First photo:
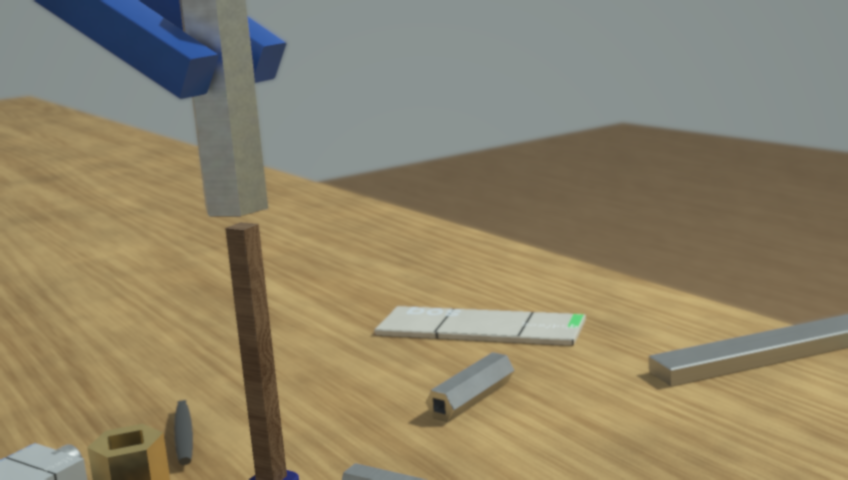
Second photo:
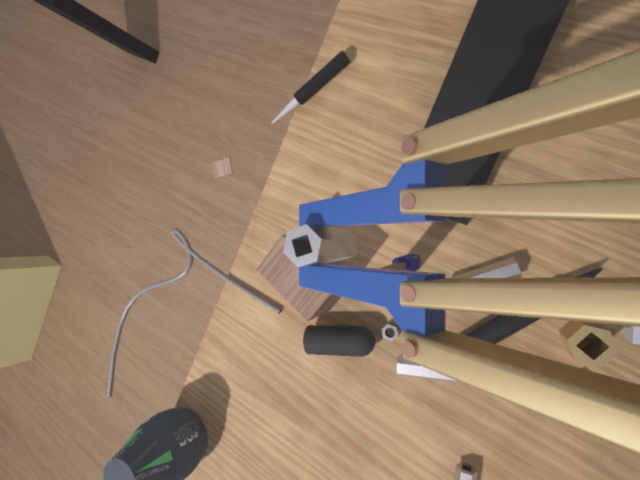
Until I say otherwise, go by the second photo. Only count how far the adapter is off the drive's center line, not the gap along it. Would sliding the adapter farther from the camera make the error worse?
Yes
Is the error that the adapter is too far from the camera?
Yes
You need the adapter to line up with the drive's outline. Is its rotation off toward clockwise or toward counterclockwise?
It's off toward counterclockwise.
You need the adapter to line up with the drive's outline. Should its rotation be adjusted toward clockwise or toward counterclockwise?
It should be adjusted toward clockwise.
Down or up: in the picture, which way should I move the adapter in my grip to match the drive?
down
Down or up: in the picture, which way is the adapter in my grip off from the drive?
up
